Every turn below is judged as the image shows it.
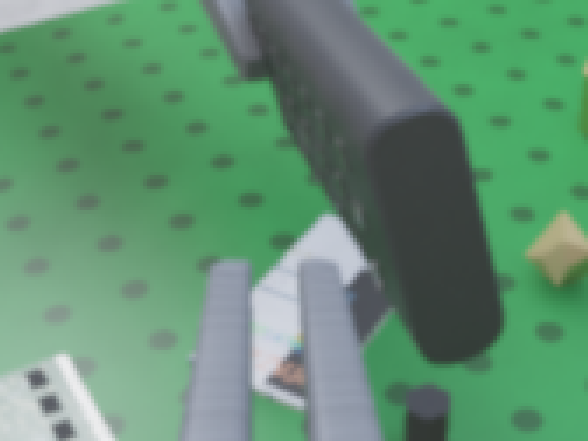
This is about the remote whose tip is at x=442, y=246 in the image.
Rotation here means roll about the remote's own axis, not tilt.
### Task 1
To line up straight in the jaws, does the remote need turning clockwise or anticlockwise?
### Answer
Clockwise
